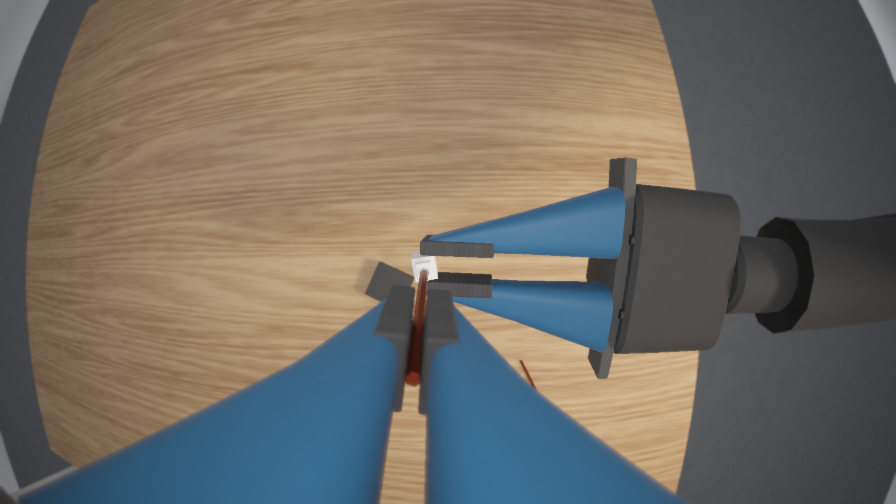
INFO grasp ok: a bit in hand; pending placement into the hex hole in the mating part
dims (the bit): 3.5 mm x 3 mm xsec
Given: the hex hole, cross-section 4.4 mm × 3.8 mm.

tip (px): (424, 273)
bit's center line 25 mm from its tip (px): (422, 290)
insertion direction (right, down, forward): [-0.04, -0.19, 0.98]
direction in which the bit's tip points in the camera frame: [-0.04, -0.19, 0.98]
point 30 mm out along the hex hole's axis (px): (422, 294)

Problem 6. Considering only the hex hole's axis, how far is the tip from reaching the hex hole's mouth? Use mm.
Unclear from nearly end-on: roughly 0 to 5 mm. A look from the side would settle it.

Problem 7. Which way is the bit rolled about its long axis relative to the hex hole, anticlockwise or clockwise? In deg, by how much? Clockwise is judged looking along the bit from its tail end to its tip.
Hard to tell from this view: somewhere between 13.0 deg clockwise and 16.0 deg anticlockwise. A closer look or another angle would help.

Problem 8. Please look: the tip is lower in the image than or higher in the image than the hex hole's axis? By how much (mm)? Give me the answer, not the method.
0.1 mm lower

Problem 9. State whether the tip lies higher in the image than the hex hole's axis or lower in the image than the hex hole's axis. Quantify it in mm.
0.1 mm lower
